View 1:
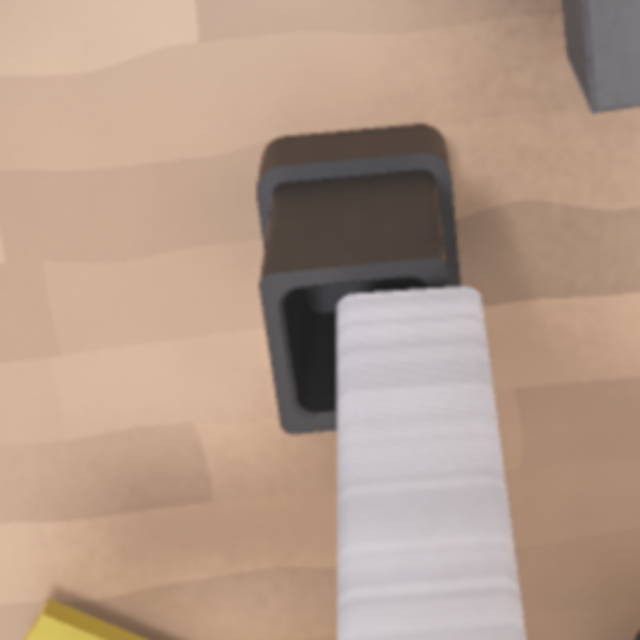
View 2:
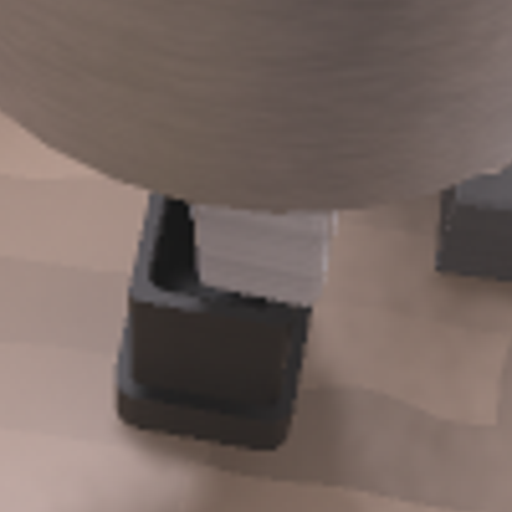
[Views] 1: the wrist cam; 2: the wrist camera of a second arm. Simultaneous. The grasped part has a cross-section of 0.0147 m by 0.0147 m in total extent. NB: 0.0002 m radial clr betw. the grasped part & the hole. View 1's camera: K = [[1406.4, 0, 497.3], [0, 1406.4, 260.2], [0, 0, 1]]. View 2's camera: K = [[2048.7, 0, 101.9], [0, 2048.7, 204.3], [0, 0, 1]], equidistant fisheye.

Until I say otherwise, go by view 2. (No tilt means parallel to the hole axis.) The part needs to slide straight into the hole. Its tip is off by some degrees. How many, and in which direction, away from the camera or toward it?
12 degrees, away from the camera.
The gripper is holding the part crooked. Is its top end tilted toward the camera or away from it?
toward
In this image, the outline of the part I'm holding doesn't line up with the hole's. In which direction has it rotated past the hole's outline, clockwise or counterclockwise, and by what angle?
Clockwise, 2°.
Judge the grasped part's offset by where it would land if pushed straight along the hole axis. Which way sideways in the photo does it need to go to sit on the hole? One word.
left
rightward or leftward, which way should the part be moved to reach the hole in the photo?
leftward
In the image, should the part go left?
Yes
